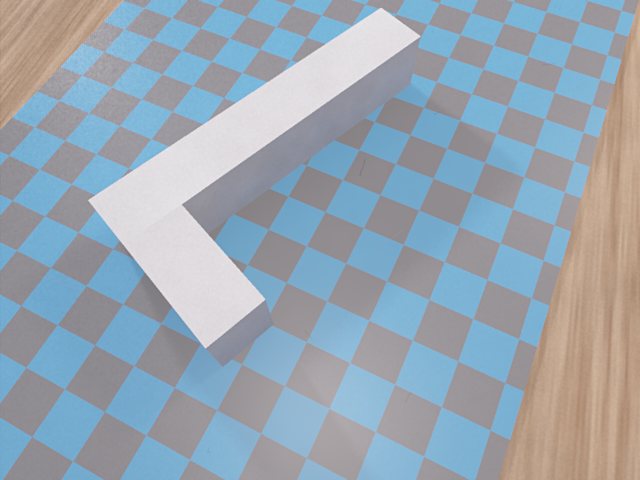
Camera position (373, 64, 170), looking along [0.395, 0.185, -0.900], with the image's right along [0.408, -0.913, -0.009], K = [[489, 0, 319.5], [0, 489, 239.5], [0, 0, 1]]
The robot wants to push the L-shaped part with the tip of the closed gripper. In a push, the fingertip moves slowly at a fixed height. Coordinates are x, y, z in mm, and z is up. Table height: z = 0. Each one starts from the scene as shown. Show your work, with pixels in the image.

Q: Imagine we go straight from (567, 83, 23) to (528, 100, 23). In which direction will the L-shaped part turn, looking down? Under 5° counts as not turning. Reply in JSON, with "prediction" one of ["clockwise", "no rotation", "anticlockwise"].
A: Center of mass: (257, 167)
Path: (466, 5) to (398, 53)
Looking along the push, its line passes 1 mm left of the center of mass.
That leaves almost no lever to turn it.
Answer: {"prediction": "no rotation"}

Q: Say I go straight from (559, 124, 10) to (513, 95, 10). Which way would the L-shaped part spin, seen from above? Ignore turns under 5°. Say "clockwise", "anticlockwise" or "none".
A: Center of mass: (257, 167)
Path: (368, 15) to (394, 104)
Looking along the push, its line passes 60 mm left of the center of mass.
Pushing on the left turns it clockwise.
Answer: clockwise
